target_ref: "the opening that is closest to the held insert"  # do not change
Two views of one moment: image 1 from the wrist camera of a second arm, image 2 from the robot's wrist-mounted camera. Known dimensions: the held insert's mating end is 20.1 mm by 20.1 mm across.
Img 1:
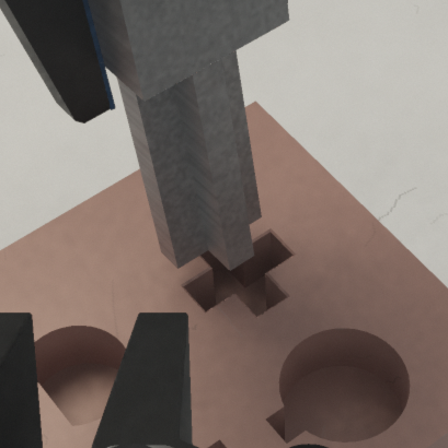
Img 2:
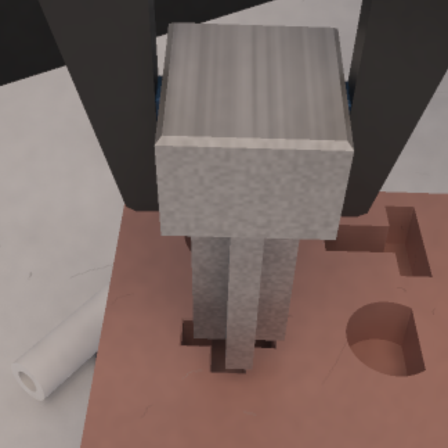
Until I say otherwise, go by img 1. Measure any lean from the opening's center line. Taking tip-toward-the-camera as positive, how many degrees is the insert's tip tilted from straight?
7 degrees
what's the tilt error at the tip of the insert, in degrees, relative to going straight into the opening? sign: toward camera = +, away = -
+7°
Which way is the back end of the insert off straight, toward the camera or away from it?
Away from the camera, by 7°.
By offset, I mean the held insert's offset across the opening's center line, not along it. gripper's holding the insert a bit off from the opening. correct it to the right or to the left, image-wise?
to the right
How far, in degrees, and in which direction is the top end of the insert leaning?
4° to the left
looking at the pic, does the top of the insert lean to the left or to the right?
left
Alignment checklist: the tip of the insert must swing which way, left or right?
left
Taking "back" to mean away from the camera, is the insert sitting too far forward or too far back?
too far back
